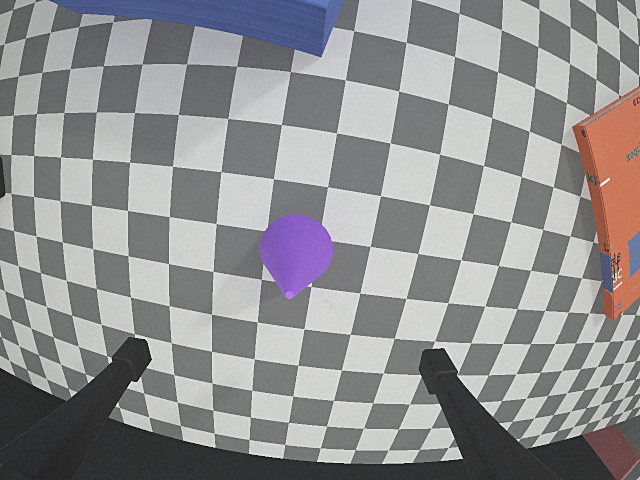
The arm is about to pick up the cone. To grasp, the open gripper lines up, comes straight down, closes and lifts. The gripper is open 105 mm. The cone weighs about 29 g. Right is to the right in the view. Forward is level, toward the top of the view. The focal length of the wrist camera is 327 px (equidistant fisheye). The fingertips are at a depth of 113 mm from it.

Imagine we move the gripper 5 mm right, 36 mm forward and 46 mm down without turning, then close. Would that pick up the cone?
No

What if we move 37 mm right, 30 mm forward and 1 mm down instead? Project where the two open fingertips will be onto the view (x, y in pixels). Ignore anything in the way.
(230, 282) and (516, 283)

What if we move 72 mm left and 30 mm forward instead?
(13, 273) and (217, 292)

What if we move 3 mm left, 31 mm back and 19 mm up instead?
(146, 435) and (411, 449)

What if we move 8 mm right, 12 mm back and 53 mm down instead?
(209, 314) and (403, 318)
